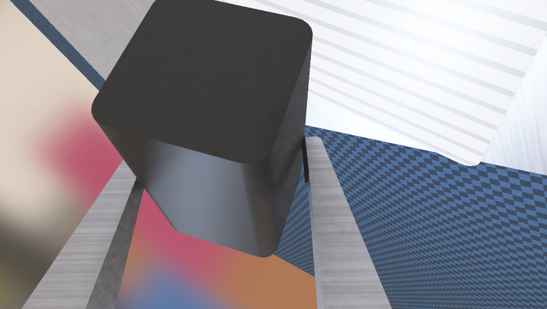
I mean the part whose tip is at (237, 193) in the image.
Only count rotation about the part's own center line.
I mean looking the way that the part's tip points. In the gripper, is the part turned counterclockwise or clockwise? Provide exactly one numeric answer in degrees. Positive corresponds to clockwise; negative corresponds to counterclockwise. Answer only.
+18
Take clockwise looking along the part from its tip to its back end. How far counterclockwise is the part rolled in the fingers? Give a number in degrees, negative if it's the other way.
+18
